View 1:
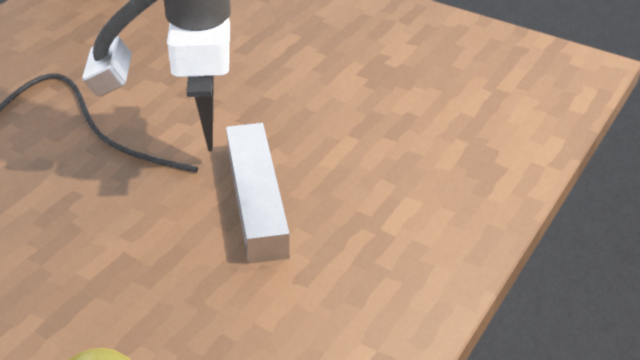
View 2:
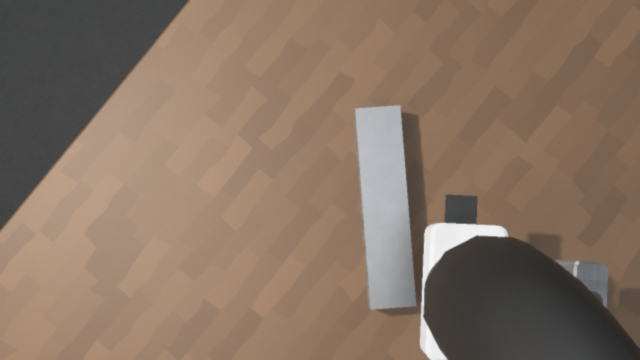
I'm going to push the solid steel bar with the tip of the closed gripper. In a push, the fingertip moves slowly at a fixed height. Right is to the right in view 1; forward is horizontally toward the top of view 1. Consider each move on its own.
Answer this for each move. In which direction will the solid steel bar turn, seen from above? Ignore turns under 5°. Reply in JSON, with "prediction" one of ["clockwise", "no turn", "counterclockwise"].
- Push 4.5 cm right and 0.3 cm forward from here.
{"prediction": "clockwise"}
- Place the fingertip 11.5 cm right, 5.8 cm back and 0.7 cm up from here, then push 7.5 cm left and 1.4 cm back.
{"prediction": "clockwise"}
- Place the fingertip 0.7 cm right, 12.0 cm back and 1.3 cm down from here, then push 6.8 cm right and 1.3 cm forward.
{"prediction": "counterclockwise"}
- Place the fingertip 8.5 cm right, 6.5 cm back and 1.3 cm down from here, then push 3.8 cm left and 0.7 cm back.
{"prediction": "clockwise"}
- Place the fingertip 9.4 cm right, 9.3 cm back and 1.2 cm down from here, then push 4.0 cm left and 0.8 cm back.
{"prediction": "clockwise"}
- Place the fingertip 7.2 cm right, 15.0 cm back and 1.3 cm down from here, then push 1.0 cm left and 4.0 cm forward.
{"prediction": "no turn"}
